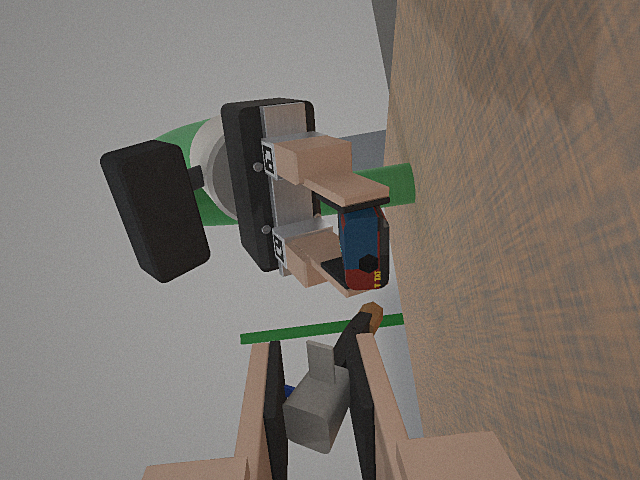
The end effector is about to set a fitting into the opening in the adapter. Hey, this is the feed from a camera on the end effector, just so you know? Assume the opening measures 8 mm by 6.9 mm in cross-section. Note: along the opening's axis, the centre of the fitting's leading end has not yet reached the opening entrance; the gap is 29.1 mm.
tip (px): [373, 310]
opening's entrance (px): [368, 263]
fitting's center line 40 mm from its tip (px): [311, 418]
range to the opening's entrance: 14.2 cm
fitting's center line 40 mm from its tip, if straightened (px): [403, 428]
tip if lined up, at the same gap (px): [382, 310]
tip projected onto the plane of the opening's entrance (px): [361, 263]
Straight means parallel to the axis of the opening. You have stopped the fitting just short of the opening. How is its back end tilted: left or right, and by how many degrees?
Left, 26°
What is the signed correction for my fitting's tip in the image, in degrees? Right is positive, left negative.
-26°
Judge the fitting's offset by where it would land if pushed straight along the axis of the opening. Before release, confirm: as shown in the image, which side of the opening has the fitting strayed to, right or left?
Left
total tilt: 27°
